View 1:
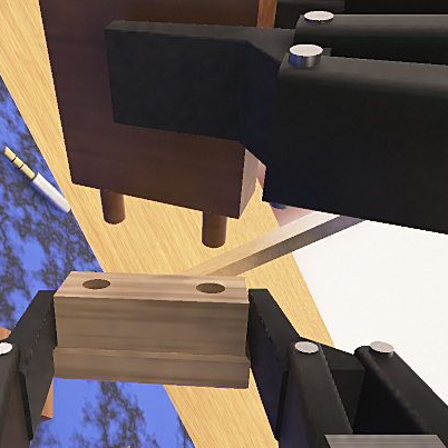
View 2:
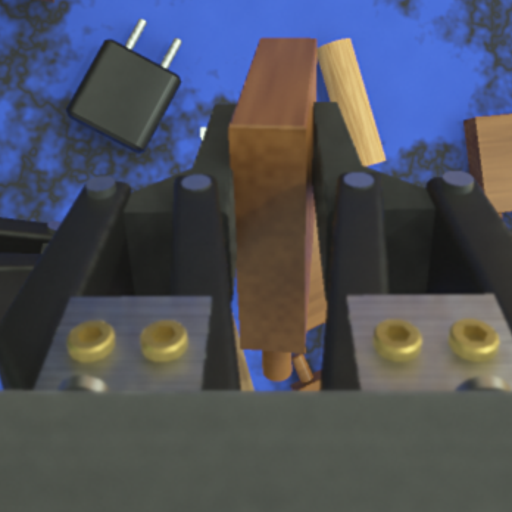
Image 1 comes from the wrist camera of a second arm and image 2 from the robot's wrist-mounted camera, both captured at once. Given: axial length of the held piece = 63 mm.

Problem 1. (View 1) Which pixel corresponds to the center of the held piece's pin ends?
(162, 230)
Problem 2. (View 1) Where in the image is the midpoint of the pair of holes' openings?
(152, 286)
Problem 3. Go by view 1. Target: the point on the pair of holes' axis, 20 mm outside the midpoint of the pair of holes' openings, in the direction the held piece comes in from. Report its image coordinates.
(152, 209)
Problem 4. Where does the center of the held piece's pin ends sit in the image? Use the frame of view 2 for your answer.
(282, 324)
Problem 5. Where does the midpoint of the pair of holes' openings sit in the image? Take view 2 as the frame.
(208, 348)
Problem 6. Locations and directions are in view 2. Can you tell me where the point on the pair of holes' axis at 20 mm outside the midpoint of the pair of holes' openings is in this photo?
(235, 281)
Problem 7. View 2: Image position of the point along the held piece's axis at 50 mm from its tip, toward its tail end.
(280, 135)
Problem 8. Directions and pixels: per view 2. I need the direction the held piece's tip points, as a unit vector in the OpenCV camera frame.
[0.04, 0.88, 0.47]
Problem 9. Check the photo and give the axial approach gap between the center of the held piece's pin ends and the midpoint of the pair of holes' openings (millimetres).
11 mm
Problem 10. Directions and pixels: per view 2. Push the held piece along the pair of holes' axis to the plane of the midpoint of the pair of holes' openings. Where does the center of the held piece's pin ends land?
(267, 359)
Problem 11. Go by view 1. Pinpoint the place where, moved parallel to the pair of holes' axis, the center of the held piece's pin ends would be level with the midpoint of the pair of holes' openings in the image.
(162, 267)
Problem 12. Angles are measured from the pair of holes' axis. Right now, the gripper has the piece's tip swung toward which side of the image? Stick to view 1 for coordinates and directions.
Right
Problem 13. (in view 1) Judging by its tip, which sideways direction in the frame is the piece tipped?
Right
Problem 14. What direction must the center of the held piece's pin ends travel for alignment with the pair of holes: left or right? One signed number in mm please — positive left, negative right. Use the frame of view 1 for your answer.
3
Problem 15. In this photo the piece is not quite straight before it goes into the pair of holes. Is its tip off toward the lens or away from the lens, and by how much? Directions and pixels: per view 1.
Away from the lens, 22°
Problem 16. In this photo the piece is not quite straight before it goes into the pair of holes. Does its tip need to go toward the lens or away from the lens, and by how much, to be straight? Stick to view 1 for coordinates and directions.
Toward the lens, 22°
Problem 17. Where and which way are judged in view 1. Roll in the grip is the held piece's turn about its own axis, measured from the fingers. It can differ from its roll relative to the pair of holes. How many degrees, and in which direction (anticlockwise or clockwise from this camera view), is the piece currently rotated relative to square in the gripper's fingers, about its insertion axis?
6°, clockwise
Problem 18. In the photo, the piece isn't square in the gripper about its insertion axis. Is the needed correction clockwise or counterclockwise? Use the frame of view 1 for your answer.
Counterclockwise
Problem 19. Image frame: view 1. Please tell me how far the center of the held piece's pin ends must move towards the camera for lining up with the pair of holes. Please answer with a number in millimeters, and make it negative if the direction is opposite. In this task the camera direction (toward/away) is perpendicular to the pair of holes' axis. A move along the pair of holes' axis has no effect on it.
15
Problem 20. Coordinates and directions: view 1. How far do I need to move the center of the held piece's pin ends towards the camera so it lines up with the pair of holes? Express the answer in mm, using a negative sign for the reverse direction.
15
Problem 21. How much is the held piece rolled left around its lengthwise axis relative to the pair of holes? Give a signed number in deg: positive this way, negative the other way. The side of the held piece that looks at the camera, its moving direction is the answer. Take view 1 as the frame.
19
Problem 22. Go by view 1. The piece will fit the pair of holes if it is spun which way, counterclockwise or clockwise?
counterclockwise
